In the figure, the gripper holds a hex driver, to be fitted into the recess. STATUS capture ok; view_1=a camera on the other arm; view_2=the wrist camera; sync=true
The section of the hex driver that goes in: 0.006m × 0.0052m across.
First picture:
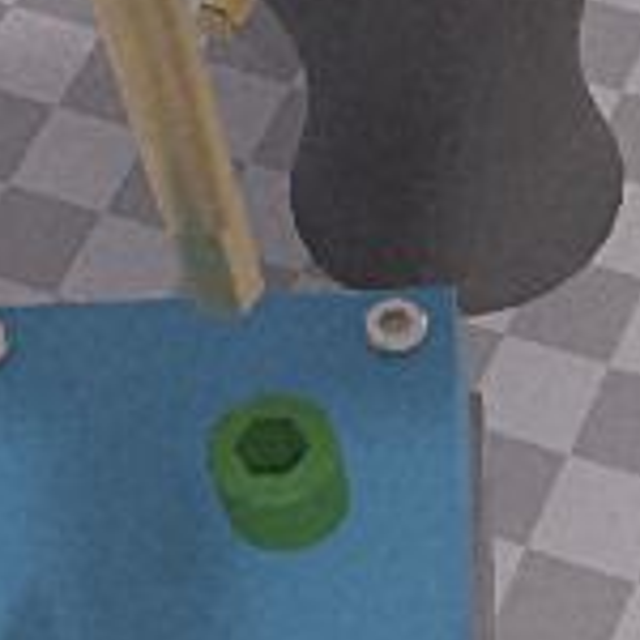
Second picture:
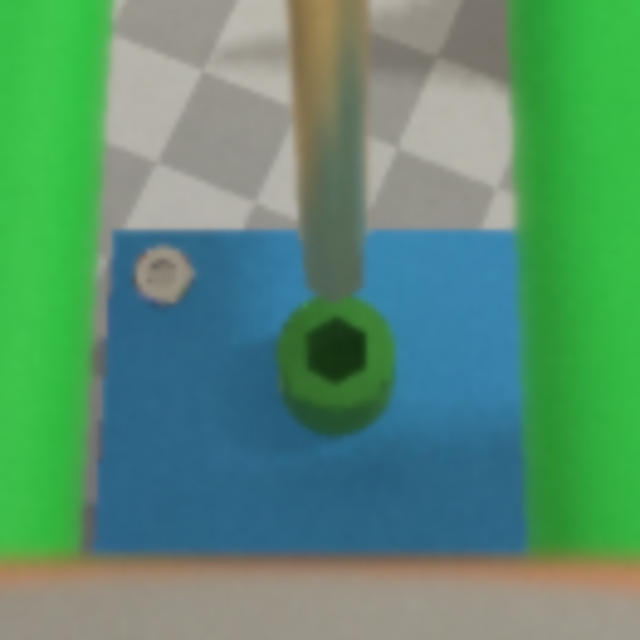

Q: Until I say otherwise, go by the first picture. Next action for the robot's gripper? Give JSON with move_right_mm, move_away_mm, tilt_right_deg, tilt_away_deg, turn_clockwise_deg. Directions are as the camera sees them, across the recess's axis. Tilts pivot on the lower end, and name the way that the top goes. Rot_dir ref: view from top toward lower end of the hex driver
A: {"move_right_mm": 0.0, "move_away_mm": 0.0, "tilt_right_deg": 0, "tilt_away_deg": 0, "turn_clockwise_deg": 0}
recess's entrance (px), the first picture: [271, 446]
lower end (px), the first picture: [226, 292]
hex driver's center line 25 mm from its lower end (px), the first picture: [156, 52]
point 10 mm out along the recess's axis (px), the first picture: [251, 377]
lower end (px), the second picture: [334, 272]
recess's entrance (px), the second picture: [336, 350]
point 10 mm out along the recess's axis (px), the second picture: [335, 315]
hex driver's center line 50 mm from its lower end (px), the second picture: [328, 30]
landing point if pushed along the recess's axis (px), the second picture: [336, 350]
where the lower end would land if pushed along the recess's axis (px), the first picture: [271, 446]
